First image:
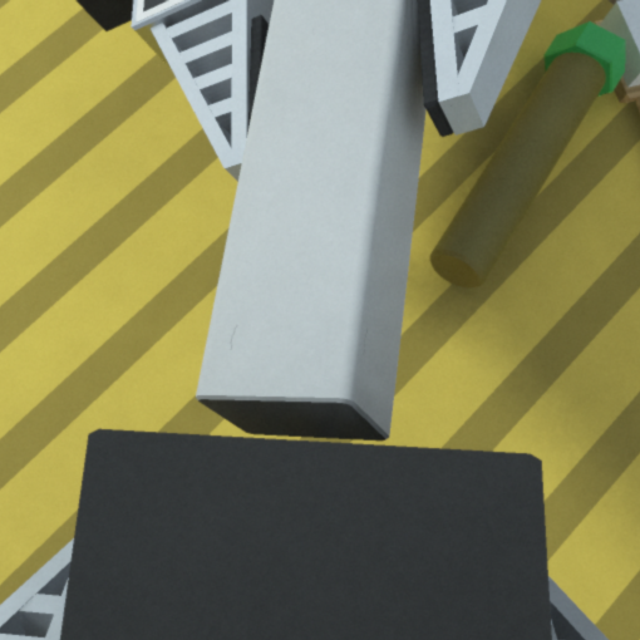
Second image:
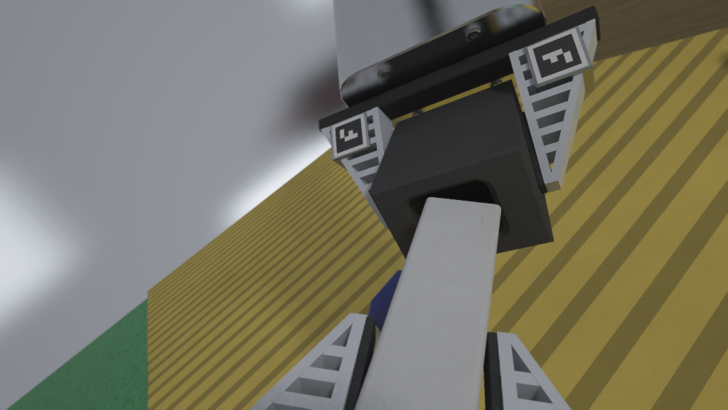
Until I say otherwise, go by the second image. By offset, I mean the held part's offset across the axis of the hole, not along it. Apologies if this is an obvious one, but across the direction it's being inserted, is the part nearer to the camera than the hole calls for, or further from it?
nearer
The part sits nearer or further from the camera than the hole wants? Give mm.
Nearer, 3.5 mm.
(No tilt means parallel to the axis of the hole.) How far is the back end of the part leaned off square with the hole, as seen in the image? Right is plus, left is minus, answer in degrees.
-5°
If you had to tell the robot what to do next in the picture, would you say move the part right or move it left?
I'd say move it left.
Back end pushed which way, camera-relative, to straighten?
Toward the camera.
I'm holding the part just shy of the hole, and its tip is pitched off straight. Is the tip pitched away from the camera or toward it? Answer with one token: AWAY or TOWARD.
TOWARD
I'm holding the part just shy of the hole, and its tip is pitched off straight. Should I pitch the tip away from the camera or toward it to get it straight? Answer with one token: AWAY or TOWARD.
AWAY
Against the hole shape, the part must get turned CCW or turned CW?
CCW
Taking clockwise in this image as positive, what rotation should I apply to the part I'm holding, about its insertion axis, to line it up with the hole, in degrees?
-23°
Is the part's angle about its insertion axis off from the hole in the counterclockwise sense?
No.
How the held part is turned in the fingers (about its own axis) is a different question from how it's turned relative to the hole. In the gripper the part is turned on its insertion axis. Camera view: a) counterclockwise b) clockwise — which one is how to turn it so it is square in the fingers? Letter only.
b
